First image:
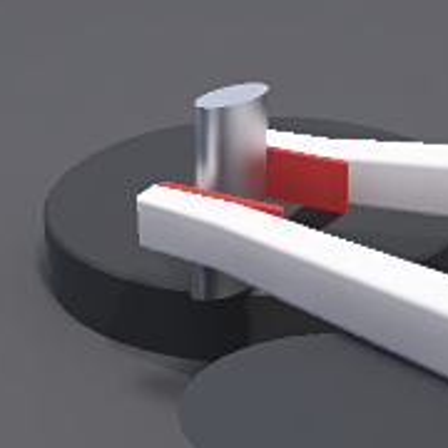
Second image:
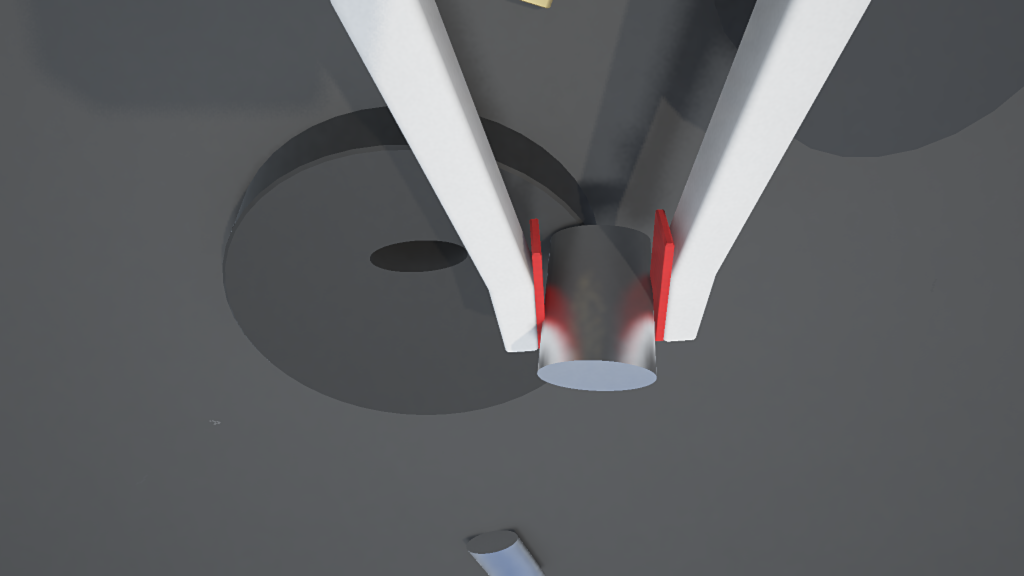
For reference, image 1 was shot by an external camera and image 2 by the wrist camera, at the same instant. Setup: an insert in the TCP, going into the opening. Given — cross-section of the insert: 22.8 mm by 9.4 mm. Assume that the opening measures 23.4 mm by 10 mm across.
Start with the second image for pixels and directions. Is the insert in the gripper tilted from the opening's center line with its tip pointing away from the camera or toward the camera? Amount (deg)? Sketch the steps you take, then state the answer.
If it were straight, the insert would be seen about 42° from end-on
It's seen about 42° from end-on
Its tail end leans 42 - 42 = 0°
Answer: 0°
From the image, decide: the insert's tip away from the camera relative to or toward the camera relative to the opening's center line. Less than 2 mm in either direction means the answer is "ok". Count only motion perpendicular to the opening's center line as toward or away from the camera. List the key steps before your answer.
The second image: tip at (600, 240), opening at (418, 256)
The first image: tip at (226, 284), opening at (317, 214)
Let g be the gap along the axis, d the offset away from the second image's camera, and s the offset to the right in the second image
s ≈ 42.3 mm
In the second image it looks -7.6 mm out along the axis: 0.68 g + 0.73 d - 0.13 s = -7.6
In the first image it looks -18.3 mm across the axis (right is positive): -0.84 d - 0.53 s = -18.3
Solving: g = 2.2 mm, d = -4.9 mm
Answer: toward
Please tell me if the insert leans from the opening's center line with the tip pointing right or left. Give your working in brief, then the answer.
Tip at (600, 240)
30 mm back along its center line: (597, 340)
If it were straight, that would be at (617, 339)
The difference has a component of 20.0 px left
At about 5.0 px/mm, that's 20.0 / 5.0 = 4.0 mm
Its tail end leans asin(4.0 / 30) = 8° that way, so its tip points right
Answer: right
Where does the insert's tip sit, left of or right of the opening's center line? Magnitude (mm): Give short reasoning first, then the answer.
Tip at (600, 240), opening at (418, 256)
Gap along the axis ≈ 2.6 mm
Pushed straight in, it lands at (598, 233)
Its miss has a component of 180.9 px right
Scale that way ≈ 4.27 px/mm
Offset = 180.9 / 4.27 = 42.4 mm
Answer: right, 42.4 mm
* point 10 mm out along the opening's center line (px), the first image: (316, 171)
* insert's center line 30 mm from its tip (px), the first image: (231, 139)
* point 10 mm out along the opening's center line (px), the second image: (416, 286)
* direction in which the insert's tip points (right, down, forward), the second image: [0.10, -0.71, 0.70]
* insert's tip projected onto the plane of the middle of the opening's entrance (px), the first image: (227, 295)
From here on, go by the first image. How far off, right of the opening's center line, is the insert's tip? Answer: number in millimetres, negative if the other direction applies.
-19.2
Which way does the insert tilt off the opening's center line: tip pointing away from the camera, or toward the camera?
toward
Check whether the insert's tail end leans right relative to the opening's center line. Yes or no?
yes
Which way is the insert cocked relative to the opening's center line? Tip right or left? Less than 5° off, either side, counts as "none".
none
